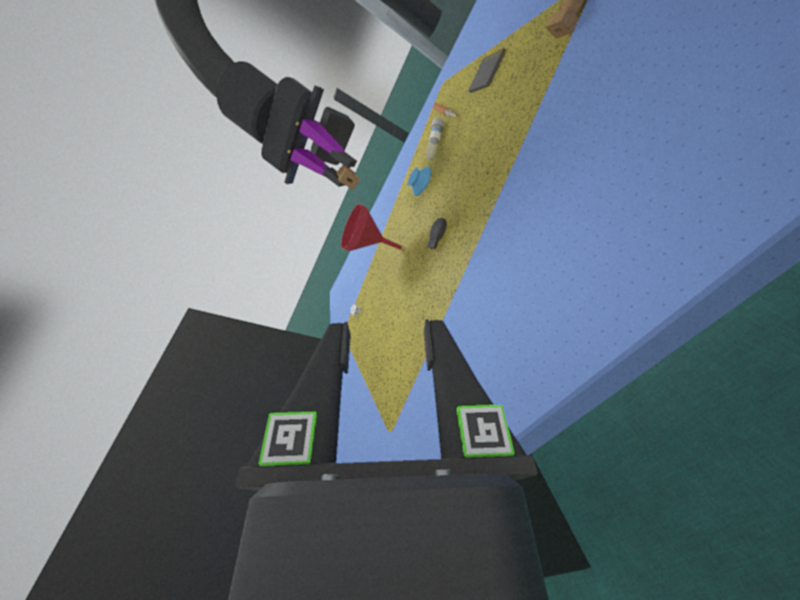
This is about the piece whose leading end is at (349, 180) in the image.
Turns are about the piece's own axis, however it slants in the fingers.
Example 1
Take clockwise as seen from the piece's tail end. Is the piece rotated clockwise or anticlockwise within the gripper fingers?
Anticlockwise
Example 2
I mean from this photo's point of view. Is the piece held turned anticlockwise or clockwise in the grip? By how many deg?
10° clockwise
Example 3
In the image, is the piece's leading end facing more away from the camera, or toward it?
Toward
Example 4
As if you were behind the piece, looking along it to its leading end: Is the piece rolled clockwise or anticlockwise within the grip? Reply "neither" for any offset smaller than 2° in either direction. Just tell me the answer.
Anticlockwise
